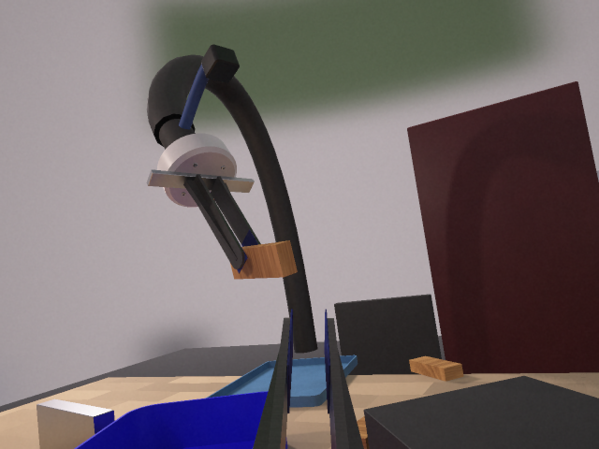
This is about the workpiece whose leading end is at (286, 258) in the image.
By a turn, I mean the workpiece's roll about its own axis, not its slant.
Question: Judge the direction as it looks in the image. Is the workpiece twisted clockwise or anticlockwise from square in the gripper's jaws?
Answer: anticlockwise
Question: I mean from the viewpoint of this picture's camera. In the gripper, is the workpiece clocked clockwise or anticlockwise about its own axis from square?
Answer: anticlockwise
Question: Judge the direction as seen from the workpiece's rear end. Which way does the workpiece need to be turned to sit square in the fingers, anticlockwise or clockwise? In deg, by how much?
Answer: anticlockwise, 13 degrees
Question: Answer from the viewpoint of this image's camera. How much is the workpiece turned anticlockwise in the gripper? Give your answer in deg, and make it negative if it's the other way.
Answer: 13
